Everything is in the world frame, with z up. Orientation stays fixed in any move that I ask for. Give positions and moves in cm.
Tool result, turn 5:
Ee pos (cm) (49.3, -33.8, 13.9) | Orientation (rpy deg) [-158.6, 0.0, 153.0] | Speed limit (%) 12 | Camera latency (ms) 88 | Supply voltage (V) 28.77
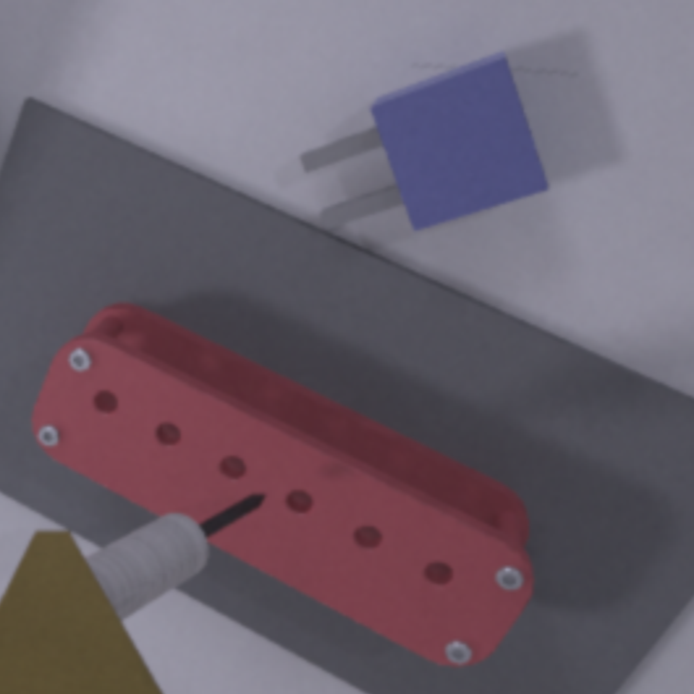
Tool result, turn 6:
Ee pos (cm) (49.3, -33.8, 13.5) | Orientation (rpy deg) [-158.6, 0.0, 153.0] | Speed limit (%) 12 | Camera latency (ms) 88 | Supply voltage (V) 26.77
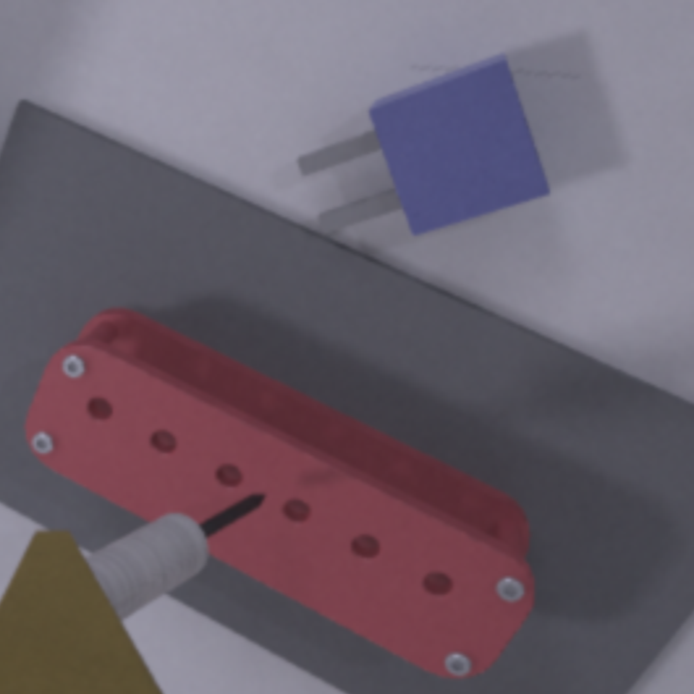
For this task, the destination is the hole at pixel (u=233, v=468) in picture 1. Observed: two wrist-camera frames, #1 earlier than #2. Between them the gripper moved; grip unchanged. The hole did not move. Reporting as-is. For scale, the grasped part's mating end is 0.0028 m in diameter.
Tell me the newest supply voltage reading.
26.77 V
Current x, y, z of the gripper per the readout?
(49.3, -33.8, 13.5)
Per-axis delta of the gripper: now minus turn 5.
(0.0, 0.0, -0.4)
